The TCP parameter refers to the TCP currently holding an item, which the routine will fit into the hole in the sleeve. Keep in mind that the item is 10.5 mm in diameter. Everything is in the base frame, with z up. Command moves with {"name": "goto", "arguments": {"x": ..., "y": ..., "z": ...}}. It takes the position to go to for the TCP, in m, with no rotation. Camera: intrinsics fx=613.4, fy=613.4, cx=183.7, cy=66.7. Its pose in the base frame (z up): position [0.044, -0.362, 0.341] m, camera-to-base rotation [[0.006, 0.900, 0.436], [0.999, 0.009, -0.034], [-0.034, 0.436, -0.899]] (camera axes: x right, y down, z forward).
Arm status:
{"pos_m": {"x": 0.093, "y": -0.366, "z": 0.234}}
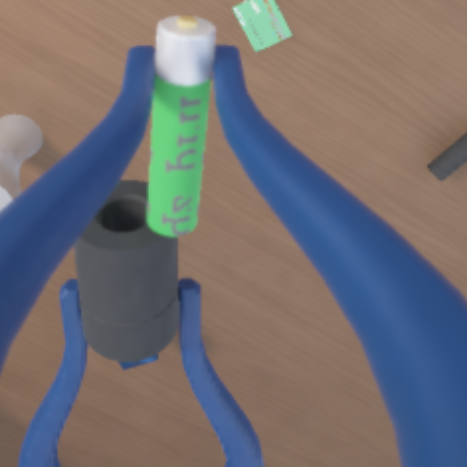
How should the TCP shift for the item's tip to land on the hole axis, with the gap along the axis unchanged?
{"name": "goto", "arguments": {"x": 0.093, "y": -0.376, "z": 0.231}}
